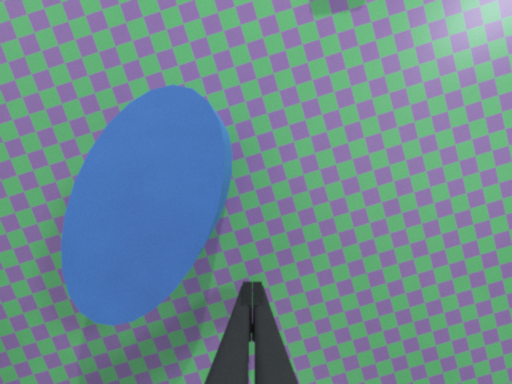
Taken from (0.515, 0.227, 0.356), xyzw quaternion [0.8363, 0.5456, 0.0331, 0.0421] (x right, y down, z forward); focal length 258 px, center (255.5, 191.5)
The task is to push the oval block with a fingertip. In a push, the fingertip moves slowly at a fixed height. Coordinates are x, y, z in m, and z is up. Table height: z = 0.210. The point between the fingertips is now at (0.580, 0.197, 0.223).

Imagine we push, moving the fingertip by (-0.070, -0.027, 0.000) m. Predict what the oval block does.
It slides, and turns clockwise by about 15° (seen from above).

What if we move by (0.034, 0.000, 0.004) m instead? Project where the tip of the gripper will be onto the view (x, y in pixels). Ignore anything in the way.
(277, 355)

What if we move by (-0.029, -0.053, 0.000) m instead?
(140, 289)
